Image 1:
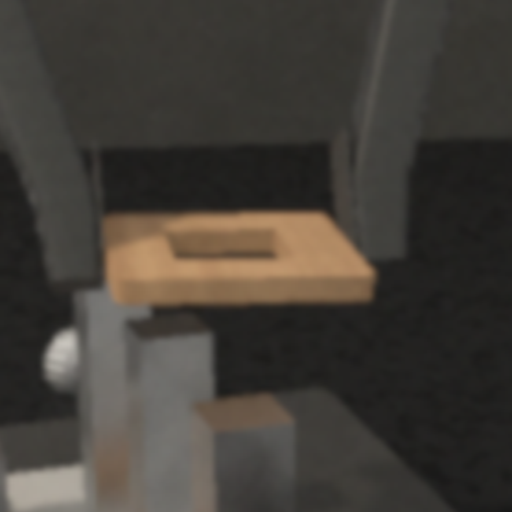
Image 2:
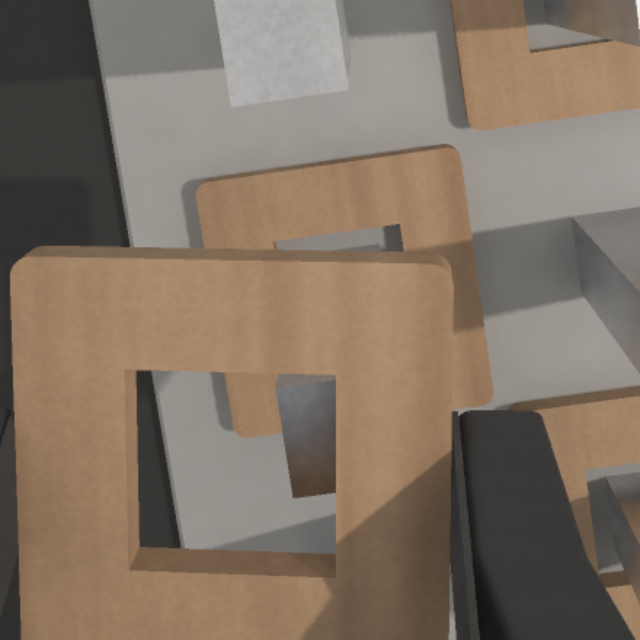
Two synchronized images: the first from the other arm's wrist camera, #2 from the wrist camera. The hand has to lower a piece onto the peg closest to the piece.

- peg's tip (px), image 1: (167, 326)
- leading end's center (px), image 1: (226, 268)
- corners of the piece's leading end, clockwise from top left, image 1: (95, 239), (322, 236), (374, 301), (114, 305)
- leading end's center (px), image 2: (237, 454)
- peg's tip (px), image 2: (341, 436)
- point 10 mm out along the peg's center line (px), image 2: (340, 475)
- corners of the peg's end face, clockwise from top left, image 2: (275, 388), (390, 372), (406, 483), (292, 498)
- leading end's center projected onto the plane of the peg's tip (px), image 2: (248, 411)
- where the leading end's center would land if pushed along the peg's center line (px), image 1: (226, 327)
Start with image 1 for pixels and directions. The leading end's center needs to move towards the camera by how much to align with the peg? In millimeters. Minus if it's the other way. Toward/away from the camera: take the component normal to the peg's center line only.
-1.5
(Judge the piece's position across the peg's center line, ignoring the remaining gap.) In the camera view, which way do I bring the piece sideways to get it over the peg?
To the left
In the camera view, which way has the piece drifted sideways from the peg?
To the right
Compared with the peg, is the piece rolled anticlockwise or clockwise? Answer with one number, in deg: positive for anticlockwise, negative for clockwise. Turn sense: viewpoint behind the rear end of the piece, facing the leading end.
-9
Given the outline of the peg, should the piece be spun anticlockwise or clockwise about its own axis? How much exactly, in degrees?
anticlockwise, 9°
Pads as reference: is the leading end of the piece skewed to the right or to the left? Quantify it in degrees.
Unclear from this view: probably between 13° left and 22° right. I'd look again from closer, or from another side.
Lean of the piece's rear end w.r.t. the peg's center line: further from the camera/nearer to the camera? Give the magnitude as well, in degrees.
further, 1°
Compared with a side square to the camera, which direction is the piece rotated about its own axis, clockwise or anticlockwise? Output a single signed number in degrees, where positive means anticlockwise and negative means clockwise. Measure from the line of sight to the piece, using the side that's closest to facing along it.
9
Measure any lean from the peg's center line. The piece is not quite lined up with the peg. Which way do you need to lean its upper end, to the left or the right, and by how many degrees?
To the left, 3°
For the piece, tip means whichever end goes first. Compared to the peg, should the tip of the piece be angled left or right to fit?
Right.
